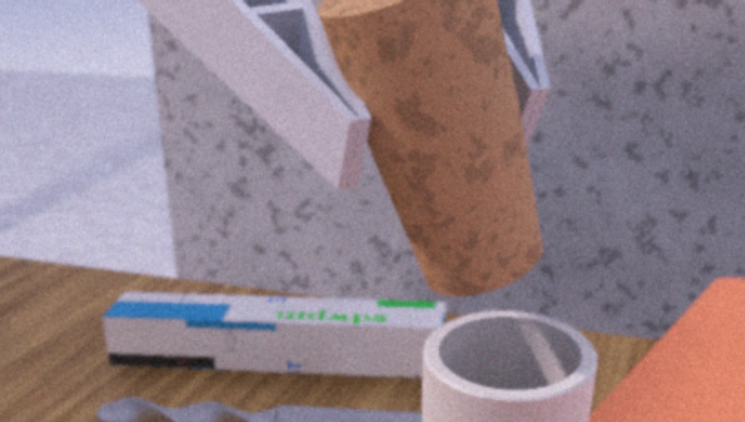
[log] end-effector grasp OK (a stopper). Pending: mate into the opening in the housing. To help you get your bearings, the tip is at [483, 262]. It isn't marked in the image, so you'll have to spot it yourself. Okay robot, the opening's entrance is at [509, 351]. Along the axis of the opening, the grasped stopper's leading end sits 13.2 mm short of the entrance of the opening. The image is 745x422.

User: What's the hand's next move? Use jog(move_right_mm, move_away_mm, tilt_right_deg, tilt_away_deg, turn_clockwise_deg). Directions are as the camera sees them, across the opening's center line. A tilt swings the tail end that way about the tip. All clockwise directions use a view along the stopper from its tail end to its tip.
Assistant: jog(5.0, -4.5, 17, 4, 0)
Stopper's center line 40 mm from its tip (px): [408, 8]
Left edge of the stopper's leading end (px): [426, 275]
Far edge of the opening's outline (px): [510, 316]
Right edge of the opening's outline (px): [581, 355]
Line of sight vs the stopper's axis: 62°
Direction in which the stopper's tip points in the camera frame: [0.33, 0.75, 0.57]
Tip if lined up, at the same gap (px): [515, 277]
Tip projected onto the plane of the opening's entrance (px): [479, 335]
